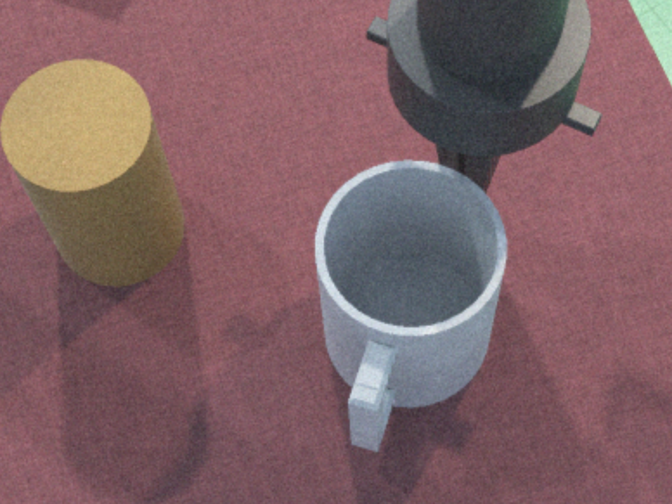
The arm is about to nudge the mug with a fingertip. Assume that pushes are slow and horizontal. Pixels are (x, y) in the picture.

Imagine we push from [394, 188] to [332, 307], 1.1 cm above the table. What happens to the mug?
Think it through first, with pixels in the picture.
In the picture, it goes mostly down.
The center of mass is at [404, 308]. Projected to the push's height, it's at [403, 332].
The push's line passes left of the center of mass.
Pushing down, left of the center of mass, turns it counterclockwise.
Answer: It slides, and turns counterclockwise by about 40° (seen from above).
